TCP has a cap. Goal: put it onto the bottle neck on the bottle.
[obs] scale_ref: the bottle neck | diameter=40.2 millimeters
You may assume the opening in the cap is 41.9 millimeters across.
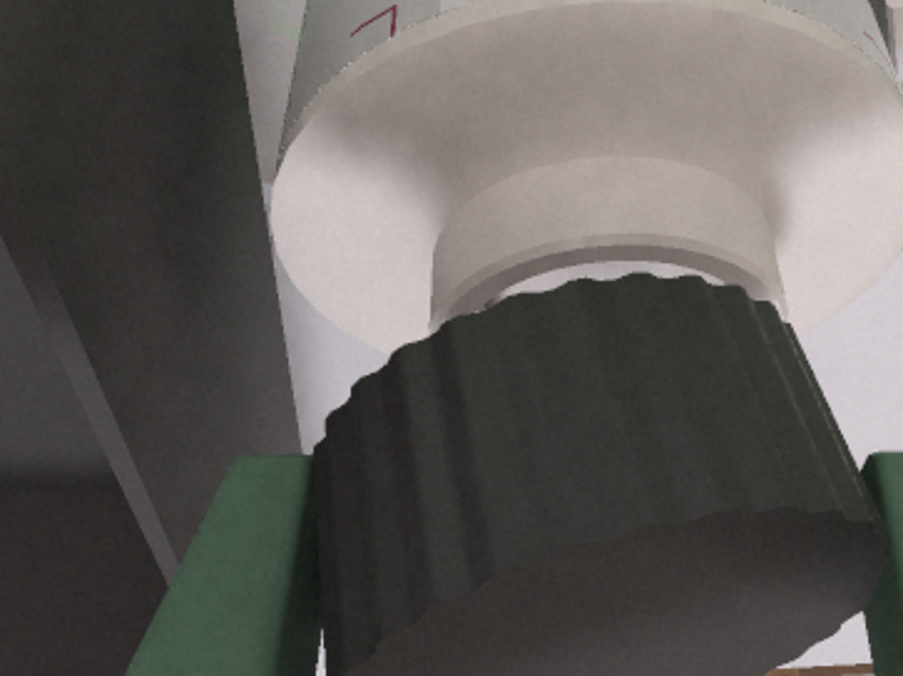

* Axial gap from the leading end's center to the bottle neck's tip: 15.4 mm

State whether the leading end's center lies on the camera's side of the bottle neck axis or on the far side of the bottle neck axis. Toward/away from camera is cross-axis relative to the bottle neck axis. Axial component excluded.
Camera's side

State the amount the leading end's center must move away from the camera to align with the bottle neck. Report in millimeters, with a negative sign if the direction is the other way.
13.1
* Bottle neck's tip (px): [609, 342]
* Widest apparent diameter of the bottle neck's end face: 346 px
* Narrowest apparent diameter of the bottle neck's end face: 172 px

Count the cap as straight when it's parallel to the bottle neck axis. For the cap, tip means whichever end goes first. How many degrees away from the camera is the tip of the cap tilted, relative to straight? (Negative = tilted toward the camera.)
3°

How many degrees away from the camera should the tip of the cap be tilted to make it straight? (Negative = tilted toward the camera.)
-3°
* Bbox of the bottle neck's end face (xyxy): [436, 245, 781, 419]
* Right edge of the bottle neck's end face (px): [781, 330]
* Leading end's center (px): [566, 427]

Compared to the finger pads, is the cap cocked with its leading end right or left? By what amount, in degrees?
Left, 14°
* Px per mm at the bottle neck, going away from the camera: 4.4
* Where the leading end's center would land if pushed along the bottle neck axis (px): [558, 282]
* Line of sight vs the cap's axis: 63°

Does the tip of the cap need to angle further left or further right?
Further right

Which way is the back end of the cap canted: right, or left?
It's canted right.
